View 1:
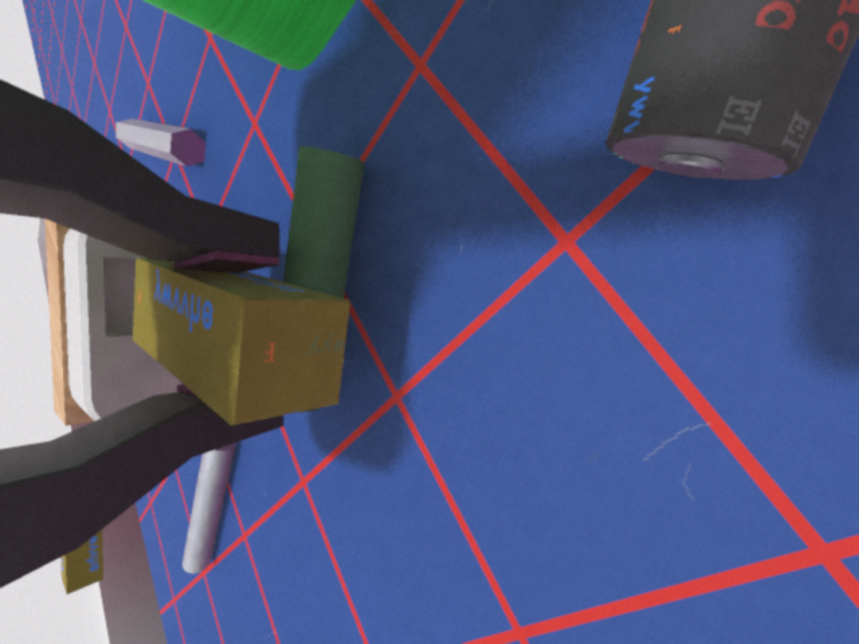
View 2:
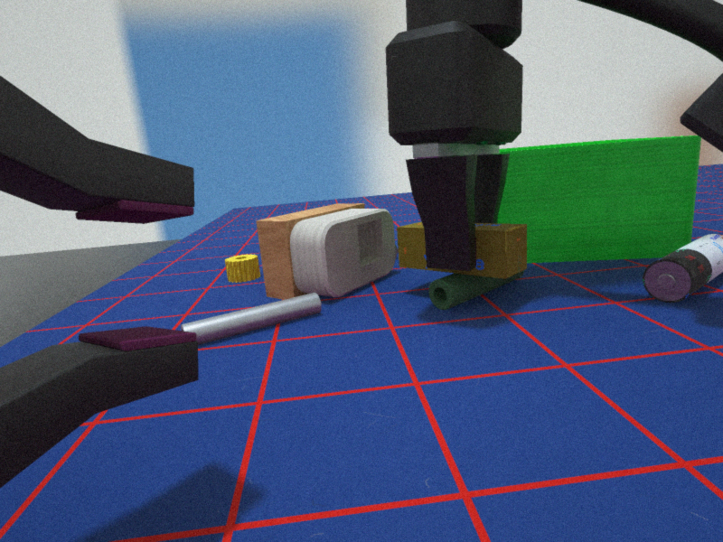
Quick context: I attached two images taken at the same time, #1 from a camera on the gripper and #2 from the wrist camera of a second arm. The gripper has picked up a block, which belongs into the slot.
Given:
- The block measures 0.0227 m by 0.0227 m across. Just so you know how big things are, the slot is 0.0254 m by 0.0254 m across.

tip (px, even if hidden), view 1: (180, 300)
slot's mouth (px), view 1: (151, 297)
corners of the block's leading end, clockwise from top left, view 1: (137, 259), (221, 266), (216, 335), (134, 338)
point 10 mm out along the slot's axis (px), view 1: (161, 298)
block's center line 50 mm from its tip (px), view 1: (260, 340)
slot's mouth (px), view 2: (371, 242)
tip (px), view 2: (409, 243)
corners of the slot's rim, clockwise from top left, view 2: (357, 225), (381, 218), (383, 257), (360, 267)
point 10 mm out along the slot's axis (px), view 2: (384, 242)
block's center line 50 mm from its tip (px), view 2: (488, 249)
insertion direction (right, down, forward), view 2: [-0.81, -0.08, 0.59]
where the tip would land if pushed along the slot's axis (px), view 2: (371, 241)
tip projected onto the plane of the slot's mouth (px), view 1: (150, 296)
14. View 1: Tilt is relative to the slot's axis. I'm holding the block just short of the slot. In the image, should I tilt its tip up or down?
Down
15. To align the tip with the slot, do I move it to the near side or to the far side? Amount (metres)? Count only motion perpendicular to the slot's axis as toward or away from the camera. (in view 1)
far side, 0.0002 m
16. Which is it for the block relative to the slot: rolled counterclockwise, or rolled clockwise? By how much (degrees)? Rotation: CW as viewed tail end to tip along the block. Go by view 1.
clockwise, 1.6°
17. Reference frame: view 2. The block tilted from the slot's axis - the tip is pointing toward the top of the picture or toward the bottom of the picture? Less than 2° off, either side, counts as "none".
none
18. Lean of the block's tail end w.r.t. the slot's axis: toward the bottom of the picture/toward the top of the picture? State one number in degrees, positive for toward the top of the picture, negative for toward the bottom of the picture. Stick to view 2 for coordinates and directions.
-0.5
